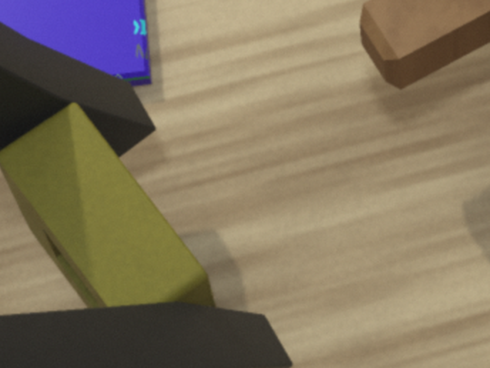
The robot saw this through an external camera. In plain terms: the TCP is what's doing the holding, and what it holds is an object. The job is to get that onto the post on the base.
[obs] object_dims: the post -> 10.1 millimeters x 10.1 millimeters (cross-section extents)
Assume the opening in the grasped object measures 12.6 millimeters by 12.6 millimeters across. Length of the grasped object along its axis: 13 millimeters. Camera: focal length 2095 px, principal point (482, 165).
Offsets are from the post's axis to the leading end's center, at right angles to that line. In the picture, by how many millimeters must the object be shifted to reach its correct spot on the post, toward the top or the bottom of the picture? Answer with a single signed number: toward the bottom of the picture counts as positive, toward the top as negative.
-6.8 mm
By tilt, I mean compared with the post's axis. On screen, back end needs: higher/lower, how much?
Higher, 6.5°
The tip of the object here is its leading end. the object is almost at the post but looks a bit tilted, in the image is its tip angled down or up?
its tip is angled up.
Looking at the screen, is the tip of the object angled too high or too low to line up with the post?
Too high
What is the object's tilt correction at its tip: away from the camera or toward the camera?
The tip needs 3.1° toward the camera.
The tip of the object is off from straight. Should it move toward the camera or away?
toward
